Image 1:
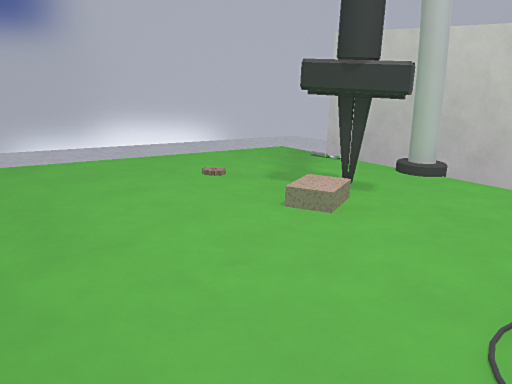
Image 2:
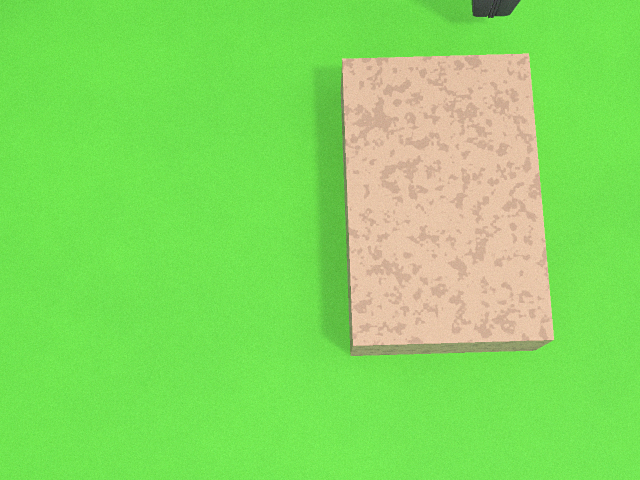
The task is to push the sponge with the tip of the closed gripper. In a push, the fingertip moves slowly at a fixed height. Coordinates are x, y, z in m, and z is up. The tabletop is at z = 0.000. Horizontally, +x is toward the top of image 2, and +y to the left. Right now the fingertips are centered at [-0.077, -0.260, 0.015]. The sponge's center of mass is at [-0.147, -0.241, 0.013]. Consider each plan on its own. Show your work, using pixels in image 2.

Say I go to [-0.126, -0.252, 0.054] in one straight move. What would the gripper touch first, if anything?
Path of the gripper's tip: [490, 10] to [491, 101]
Height above the table: 0.015 m to 0.054 m
Nothing is in the way.
Answer: Nothing

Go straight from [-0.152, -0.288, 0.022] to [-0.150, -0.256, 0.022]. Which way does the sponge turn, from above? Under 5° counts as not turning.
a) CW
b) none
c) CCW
Center of mass: [439, 205]
Path: [590, 212] to [491, 207]
Looking along the push, its line passes 0.002 m left of the center of mass.
That leaves almost no lever to turn it.
Answer: b

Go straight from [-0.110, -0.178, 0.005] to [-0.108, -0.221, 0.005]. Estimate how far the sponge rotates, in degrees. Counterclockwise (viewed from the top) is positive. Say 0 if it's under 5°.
Center of mass: [439, 205]
Path: [254, 109] to [377, 106]
Looking along the push, its line passes 0.039 m left of the center of mass.
Pushing on the left turns it clockwise.
Answer: -16
